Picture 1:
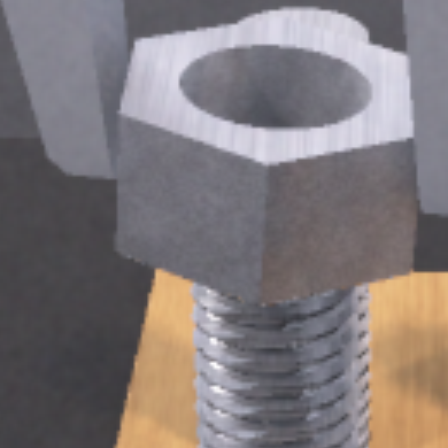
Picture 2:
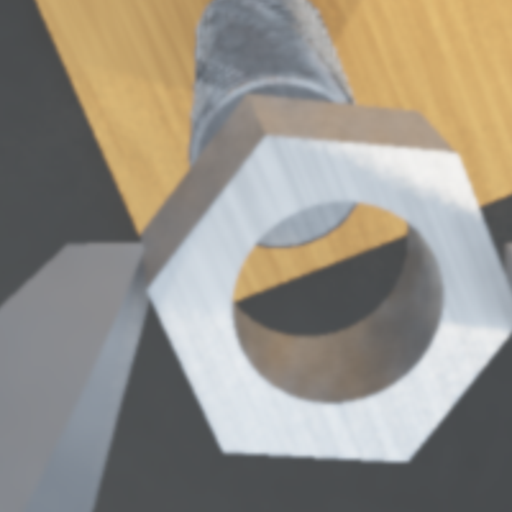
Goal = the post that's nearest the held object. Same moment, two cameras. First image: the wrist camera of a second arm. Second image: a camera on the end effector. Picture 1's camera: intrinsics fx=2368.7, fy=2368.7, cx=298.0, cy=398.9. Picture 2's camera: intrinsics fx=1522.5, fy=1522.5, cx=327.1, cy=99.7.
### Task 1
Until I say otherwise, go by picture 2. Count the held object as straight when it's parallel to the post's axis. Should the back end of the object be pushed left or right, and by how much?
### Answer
Left, 5°

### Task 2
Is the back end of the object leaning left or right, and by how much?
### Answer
Right, 5°

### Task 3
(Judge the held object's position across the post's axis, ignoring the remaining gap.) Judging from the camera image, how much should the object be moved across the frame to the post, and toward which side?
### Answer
1.5 mm toward the left

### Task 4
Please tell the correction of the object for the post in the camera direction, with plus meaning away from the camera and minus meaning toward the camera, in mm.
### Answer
-7.0 mm
